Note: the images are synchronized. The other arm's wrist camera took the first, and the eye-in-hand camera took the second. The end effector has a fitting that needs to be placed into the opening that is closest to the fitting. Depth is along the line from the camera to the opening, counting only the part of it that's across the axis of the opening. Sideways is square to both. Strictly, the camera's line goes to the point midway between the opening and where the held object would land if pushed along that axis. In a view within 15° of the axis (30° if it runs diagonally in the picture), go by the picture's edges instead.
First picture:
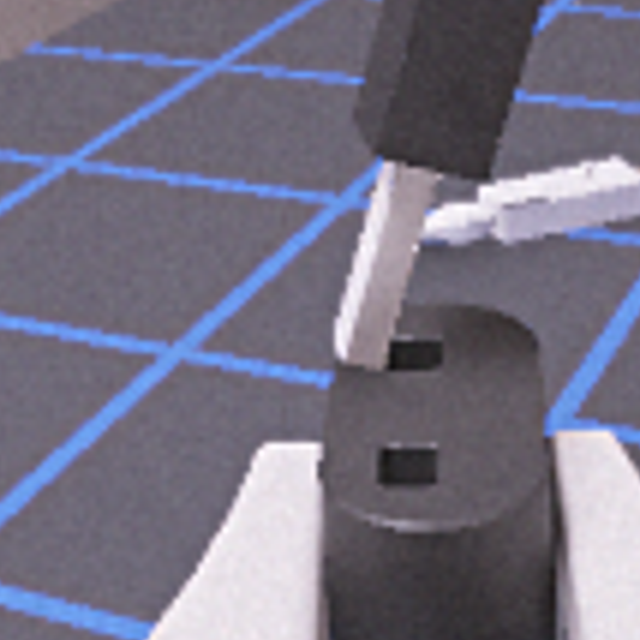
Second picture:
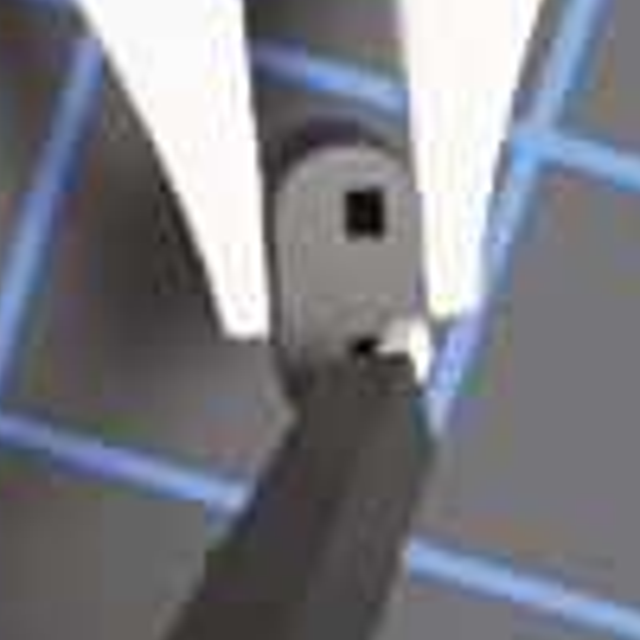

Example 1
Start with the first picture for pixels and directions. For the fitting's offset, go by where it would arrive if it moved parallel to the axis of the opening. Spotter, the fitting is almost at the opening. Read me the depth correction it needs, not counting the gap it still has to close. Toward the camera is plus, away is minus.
-2.2 mm
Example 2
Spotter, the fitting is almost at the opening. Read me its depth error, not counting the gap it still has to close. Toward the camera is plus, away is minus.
+2.2 mm
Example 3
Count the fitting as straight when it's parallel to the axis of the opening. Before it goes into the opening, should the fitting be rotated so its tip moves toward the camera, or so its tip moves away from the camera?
It should be rotated so its tip moves away from the camera.
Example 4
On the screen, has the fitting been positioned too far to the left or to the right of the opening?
It has been positioned too far to the left.
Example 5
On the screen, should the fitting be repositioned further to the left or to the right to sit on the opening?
It should be repositioned further to the right.
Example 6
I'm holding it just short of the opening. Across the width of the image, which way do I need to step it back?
To the right.
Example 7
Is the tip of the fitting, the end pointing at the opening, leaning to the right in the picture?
No
